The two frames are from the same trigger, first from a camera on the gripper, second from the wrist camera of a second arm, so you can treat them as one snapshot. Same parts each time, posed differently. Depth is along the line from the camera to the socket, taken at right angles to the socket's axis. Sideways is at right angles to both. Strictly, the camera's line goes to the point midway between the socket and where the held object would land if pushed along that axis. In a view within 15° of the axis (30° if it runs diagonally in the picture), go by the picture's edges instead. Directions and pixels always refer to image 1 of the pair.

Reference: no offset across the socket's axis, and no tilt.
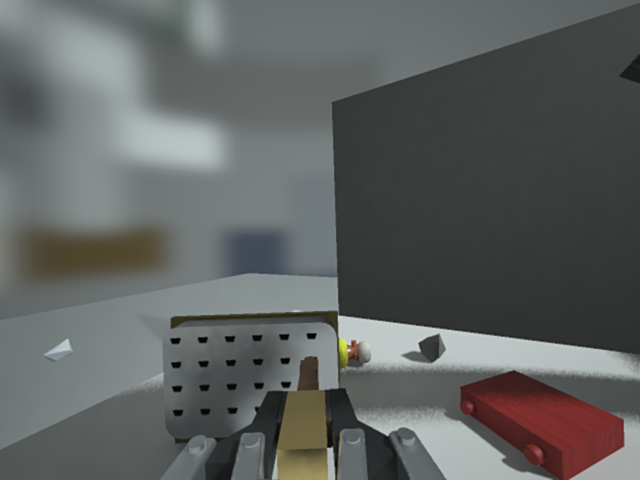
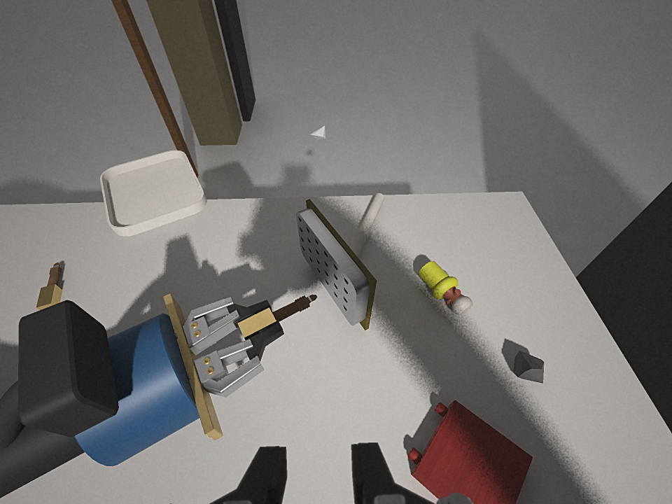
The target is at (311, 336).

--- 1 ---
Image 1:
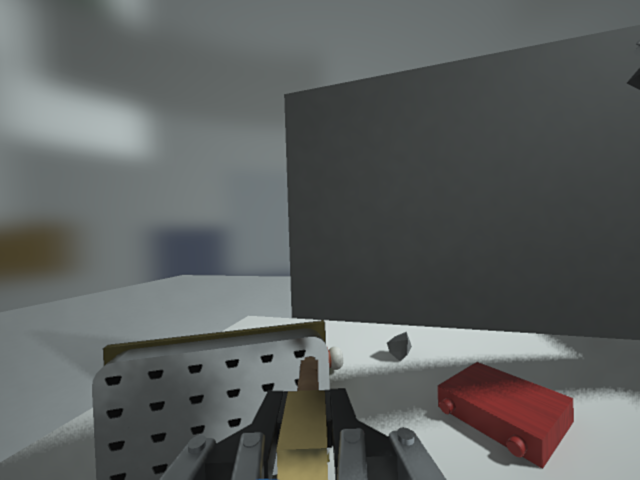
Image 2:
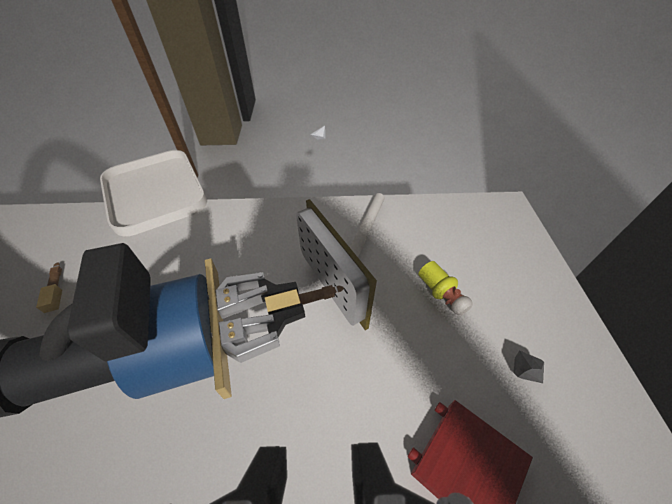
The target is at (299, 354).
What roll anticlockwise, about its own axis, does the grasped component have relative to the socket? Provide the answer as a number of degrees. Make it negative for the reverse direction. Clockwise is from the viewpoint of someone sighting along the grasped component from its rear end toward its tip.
0
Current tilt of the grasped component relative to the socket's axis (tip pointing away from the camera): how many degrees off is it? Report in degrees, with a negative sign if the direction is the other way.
5
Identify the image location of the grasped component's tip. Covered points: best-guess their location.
(310, 357)
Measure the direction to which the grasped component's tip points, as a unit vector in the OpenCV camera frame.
[-0.01, 0.00, 1.00]

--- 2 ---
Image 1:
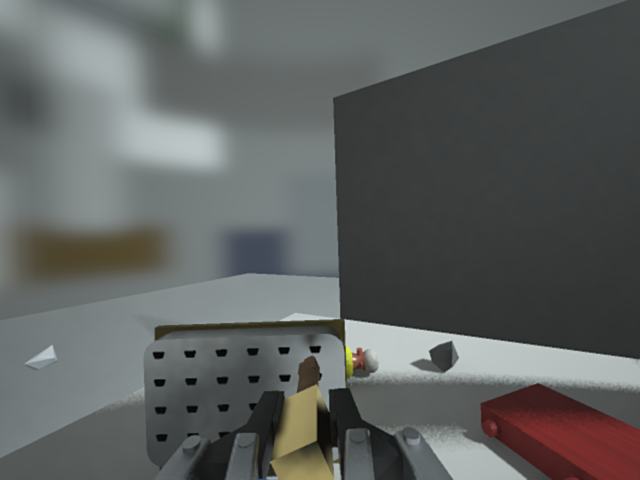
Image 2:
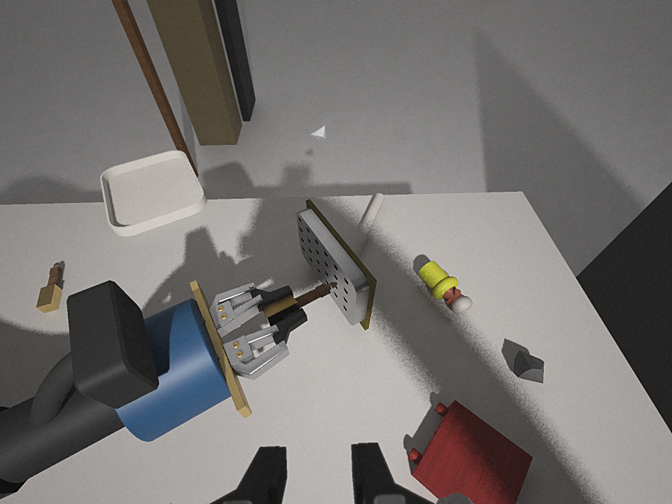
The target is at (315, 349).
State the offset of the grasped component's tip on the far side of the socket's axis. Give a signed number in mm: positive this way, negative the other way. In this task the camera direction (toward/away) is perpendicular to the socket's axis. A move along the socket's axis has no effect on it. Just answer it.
0.8
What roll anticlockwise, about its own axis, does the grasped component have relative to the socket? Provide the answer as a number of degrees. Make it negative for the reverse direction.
22
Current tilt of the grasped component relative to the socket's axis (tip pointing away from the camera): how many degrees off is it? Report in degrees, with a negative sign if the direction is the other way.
0
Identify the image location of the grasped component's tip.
(310, 357)
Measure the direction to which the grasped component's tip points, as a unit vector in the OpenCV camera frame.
[-0.01, 0.00, 1.00]

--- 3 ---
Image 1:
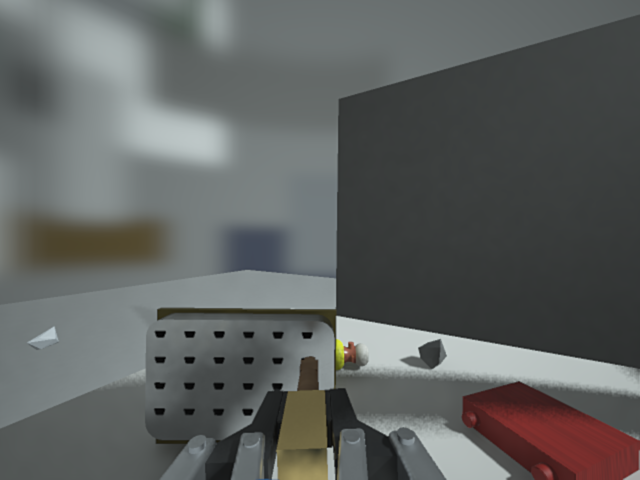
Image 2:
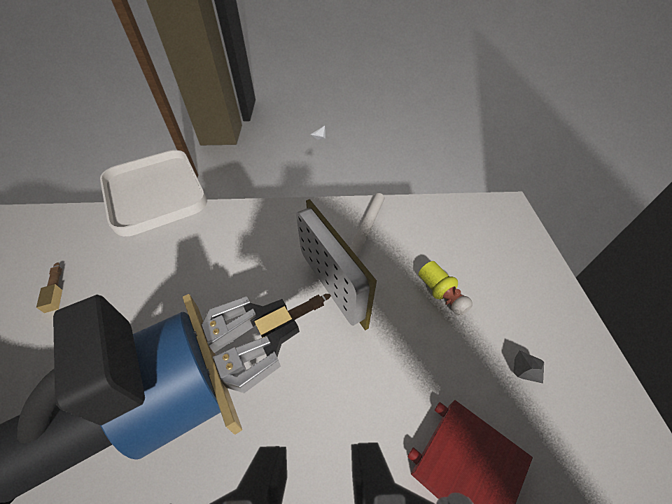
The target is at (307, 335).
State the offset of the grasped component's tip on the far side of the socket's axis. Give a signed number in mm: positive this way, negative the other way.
4.9
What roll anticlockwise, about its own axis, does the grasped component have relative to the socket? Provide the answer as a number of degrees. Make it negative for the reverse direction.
3
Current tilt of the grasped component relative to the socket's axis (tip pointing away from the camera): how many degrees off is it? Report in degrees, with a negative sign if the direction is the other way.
0
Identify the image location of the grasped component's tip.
(310, 357)
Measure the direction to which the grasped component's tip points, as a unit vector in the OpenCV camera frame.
[-0.01, 0.00, 1.00]

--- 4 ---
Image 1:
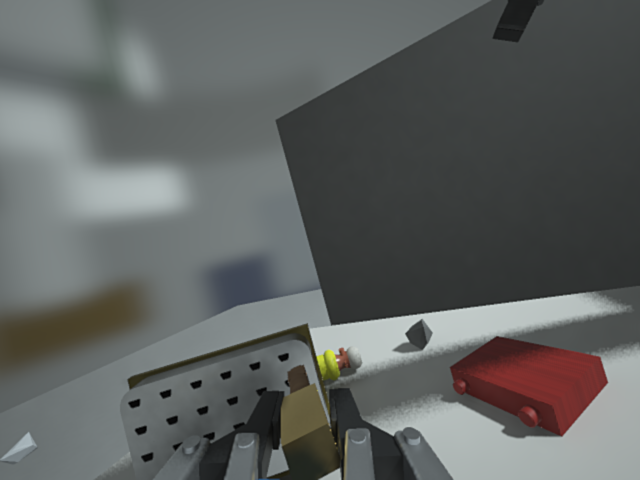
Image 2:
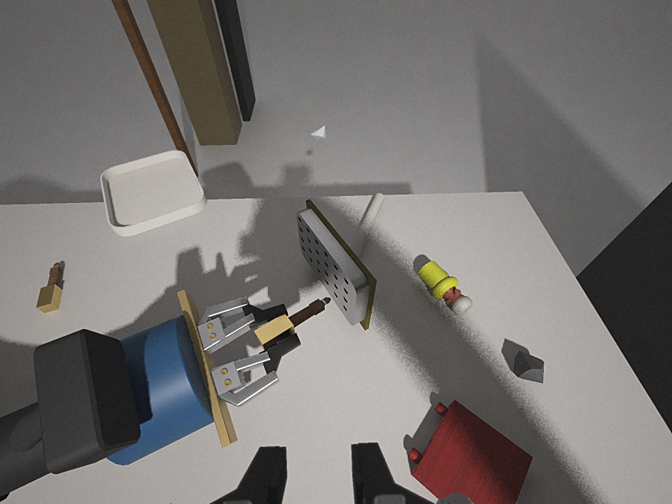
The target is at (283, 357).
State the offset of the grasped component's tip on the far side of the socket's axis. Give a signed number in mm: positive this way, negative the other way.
-3.6
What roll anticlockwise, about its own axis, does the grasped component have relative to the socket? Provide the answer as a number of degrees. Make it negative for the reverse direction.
4
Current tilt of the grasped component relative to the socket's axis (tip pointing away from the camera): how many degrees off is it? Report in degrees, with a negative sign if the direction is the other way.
4
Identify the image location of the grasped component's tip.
(296, 367)
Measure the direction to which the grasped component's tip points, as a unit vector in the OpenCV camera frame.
[-0.16, 0.13, 0.98]

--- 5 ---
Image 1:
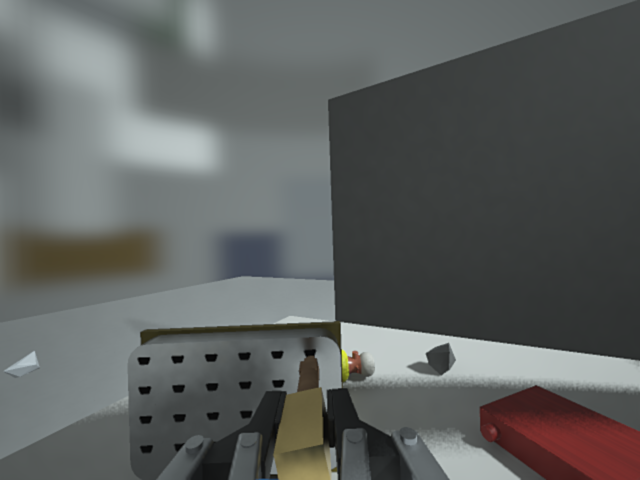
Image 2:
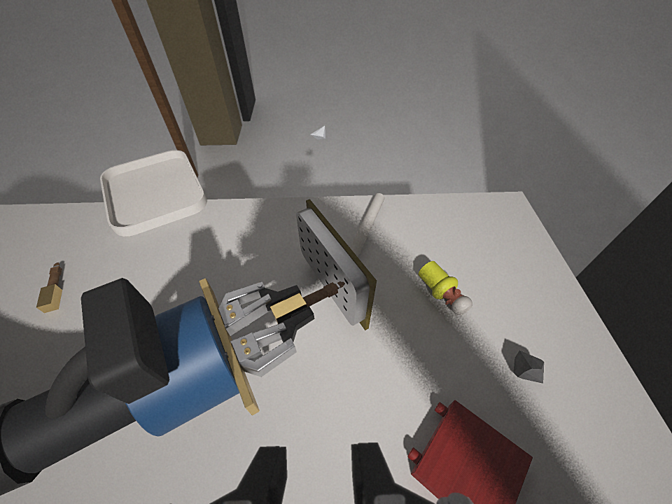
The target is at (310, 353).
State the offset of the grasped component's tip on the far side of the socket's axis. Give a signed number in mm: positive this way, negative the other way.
1.4
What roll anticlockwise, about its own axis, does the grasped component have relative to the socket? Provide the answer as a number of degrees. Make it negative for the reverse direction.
10
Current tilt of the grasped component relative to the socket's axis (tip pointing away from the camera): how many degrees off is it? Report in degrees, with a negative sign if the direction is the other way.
-1
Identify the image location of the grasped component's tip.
(310, 357)
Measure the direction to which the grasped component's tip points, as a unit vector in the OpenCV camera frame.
[-0.01, 0.00, 1.00]
